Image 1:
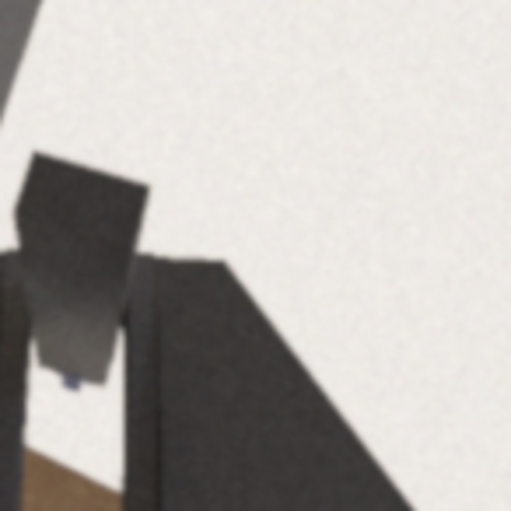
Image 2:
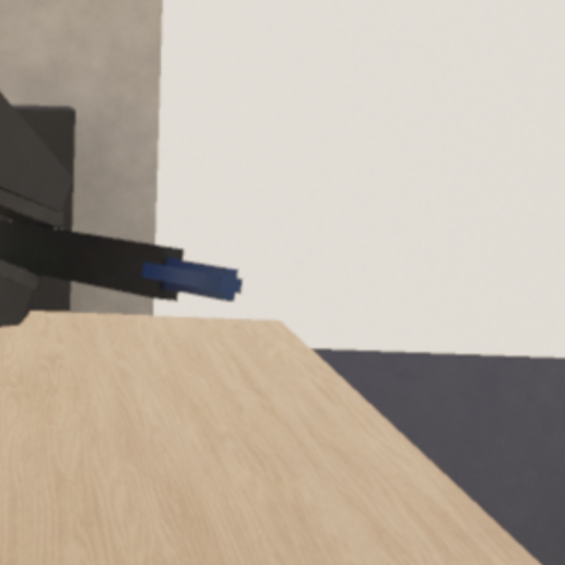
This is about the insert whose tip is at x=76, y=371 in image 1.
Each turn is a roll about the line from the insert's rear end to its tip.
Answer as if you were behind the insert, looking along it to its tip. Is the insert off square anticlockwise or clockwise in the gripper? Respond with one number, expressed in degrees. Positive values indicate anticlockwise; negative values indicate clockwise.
-15

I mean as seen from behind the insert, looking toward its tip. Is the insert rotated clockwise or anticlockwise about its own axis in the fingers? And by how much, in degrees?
clockwise, 15 degrees
